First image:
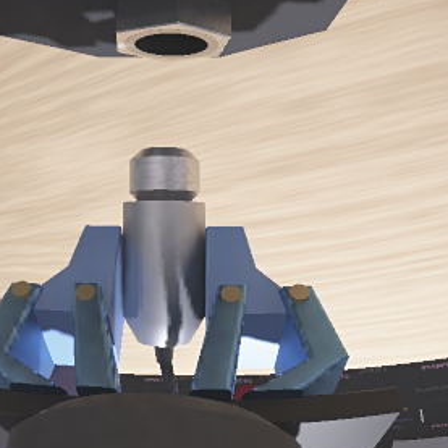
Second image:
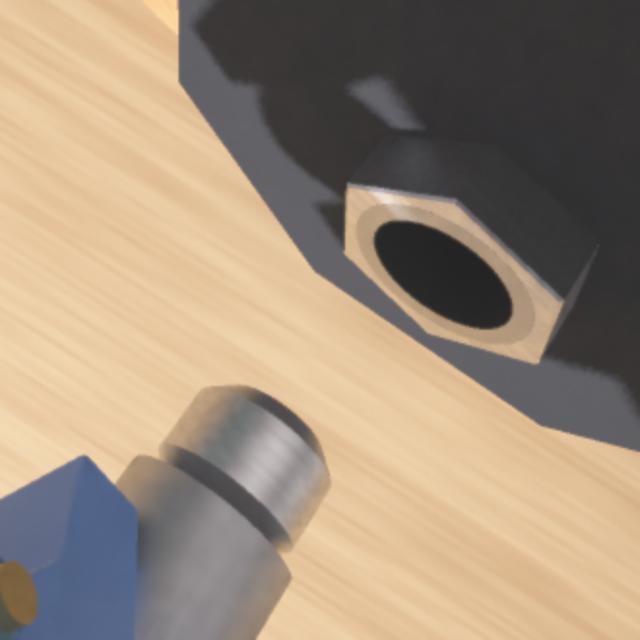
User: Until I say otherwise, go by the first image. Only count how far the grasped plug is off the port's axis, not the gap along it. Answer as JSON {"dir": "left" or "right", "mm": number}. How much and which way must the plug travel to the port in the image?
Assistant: {"dir": "right", "mm": 1.3}
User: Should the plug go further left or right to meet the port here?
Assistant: right
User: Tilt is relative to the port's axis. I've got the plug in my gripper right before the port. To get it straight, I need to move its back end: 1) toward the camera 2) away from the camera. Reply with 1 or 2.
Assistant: 2
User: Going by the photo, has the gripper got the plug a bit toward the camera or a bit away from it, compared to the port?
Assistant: A bit away from the camera, 6.9 mm.
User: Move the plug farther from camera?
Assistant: No
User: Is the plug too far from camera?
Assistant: Yes
